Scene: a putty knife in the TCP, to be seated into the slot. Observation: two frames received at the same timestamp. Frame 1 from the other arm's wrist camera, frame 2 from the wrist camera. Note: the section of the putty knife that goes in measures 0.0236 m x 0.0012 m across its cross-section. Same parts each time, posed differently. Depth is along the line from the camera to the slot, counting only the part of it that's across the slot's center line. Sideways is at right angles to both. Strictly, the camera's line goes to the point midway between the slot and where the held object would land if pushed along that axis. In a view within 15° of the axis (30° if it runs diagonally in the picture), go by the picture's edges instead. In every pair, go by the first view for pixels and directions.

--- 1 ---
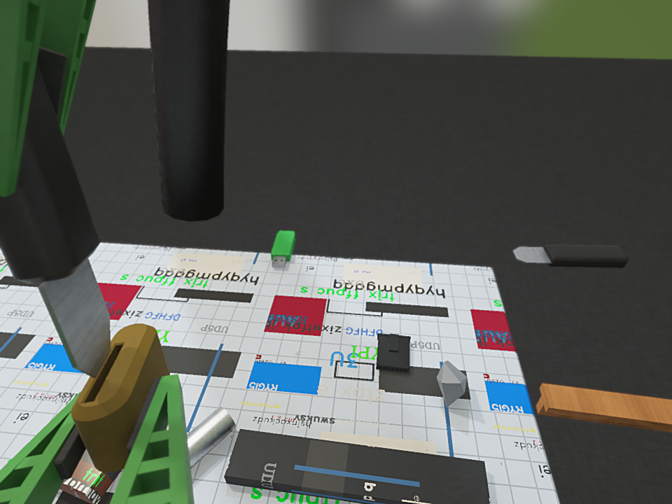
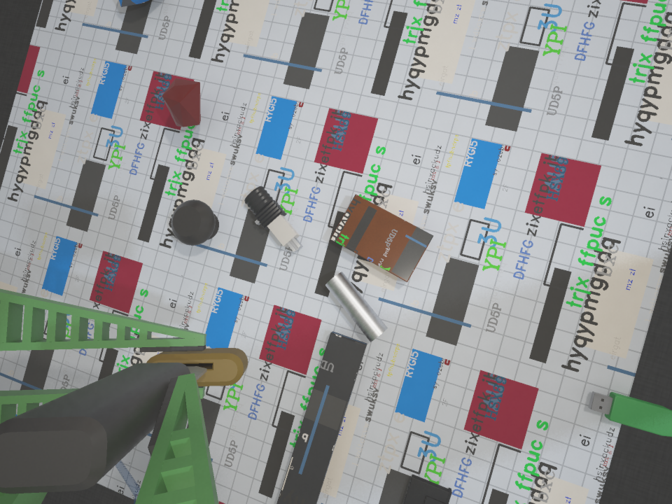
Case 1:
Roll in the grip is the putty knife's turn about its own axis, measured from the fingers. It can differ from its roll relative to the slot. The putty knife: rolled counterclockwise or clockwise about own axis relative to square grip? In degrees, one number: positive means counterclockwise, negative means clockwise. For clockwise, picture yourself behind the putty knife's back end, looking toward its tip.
-10.1
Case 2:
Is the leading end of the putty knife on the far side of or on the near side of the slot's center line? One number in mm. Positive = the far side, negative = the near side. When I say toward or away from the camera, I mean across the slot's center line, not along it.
0.4

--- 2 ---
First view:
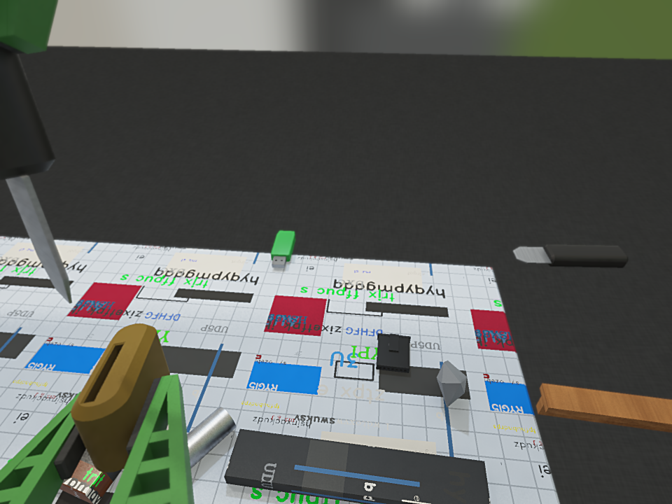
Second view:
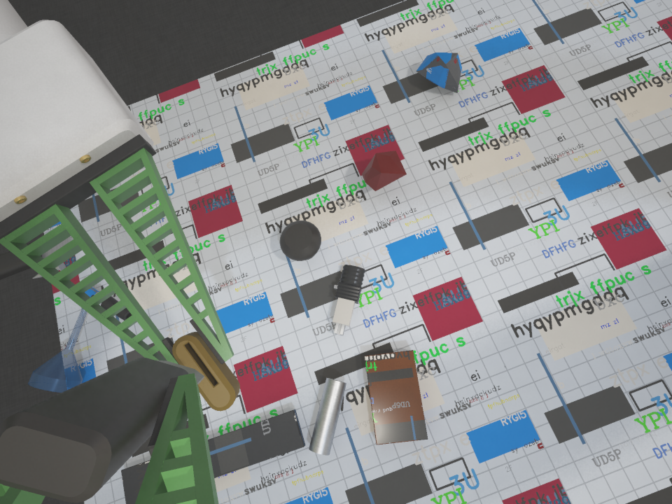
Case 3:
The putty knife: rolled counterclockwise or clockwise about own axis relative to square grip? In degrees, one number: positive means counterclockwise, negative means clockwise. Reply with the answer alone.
-27.7
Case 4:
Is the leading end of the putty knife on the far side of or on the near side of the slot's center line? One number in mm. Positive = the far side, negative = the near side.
-4.3
